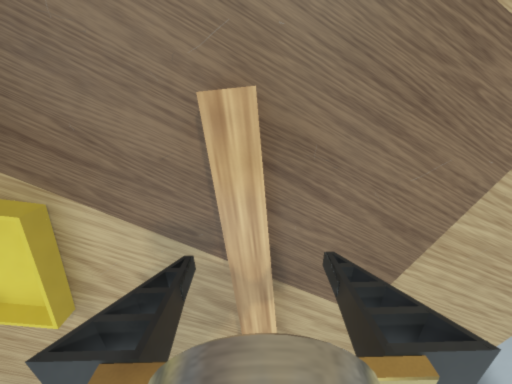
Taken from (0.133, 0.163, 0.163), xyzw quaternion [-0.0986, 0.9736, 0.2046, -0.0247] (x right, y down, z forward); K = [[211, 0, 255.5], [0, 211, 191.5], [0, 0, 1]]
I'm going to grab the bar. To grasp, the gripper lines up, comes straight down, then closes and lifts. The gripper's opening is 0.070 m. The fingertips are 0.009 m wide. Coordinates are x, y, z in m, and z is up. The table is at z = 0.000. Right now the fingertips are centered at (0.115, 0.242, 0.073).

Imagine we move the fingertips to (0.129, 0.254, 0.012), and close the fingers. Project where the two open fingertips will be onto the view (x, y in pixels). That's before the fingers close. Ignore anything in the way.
(194, 218) and (279, 216)

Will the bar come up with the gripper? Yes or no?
Yes
